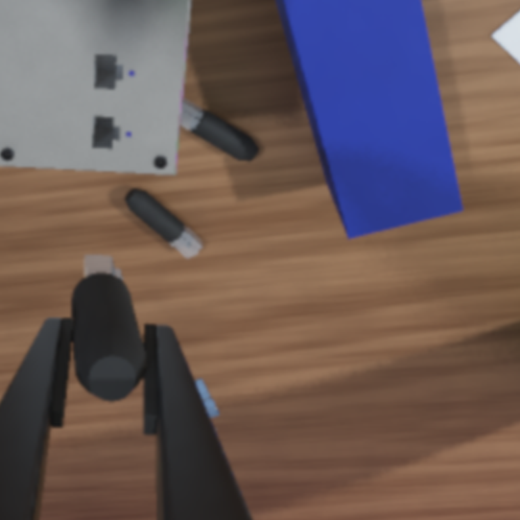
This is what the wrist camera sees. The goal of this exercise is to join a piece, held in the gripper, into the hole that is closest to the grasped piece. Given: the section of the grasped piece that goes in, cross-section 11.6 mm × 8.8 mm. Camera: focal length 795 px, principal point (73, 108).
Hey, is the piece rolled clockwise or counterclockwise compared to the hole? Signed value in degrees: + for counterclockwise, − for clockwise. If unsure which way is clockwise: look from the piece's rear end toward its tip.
0
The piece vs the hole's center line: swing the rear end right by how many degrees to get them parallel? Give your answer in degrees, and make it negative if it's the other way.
-4
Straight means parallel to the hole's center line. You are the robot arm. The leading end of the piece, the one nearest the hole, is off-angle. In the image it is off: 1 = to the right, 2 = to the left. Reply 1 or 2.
2
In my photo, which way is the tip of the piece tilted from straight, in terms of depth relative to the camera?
Away from the camera
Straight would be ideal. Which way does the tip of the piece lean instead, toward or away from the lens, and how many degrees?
Away from the lens, 18°
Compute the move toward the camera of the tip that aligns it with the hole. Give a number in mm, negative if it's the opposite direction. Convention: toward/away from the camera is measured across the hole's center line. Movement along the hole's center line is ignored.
1.1
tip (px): (97, 277)
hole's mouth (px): (102, 132)
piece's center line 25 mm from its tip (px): (103, 319)
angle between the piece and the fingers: 18°
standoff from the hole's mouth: 73.8 mm
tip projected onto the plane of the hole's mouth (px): (108, 136)
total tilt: 18°
